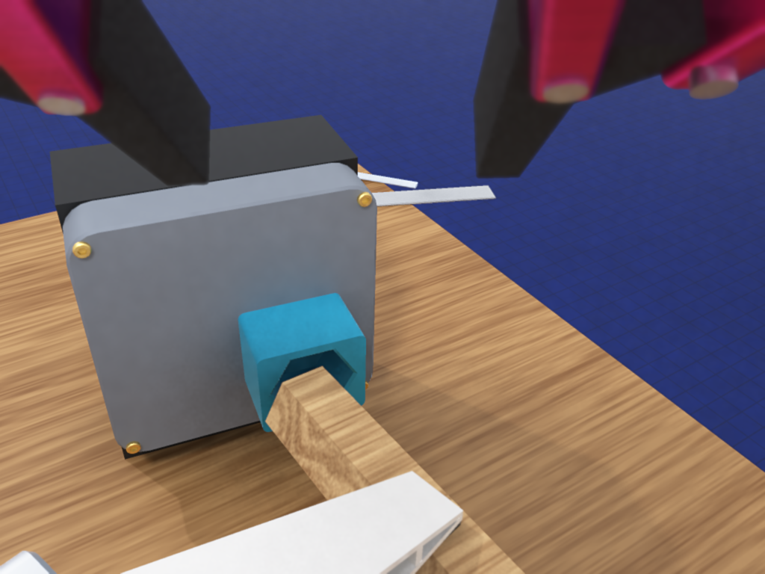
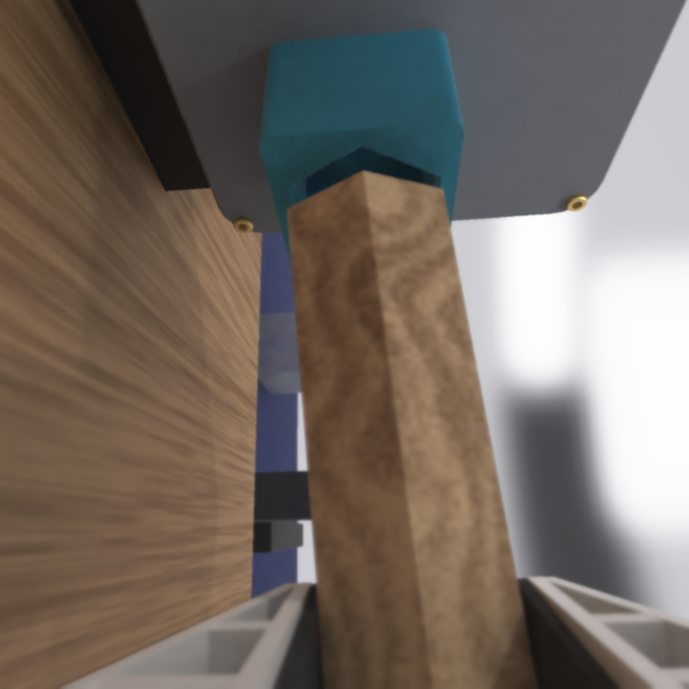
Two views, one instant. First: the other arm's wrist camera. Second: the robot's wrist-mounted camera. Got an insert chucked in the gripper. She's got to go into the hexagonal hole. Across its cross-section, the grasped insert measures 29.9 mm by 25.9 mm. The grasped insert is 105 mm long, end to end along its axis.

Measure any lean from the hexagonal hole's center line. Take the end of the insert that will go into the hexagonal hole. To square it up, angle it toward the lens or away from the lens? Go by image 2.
Away from the lens

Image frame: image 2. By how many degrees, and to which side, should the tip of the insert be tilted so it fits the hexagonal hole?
4° to the right

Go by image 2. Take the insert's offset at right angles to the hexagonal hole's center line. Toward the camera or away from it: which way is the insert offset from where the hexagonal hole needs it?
Toward
